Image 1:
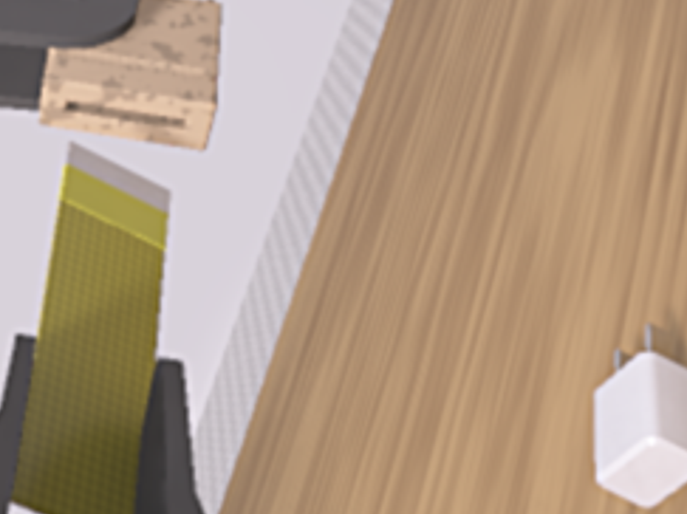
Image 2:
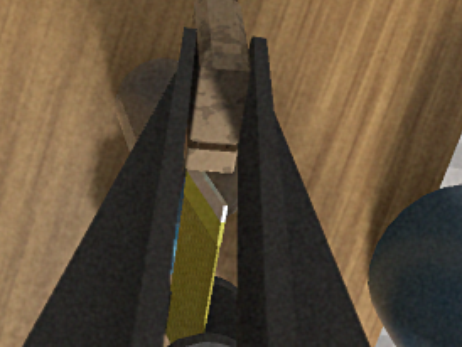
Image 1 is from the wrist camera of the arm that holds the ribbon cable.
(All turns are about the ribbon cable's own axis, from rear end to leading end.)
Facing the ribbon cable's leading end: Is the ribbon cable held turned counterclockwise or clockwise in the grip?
counterclockwise
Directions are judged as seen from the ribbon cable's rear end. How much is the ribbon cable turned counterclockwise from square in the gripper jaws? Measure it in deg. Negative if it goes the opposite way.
-24.1
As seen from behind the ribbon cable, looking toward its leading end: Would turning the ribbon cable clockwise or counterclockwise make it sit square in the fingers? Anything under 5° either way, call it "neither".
counterclockwise
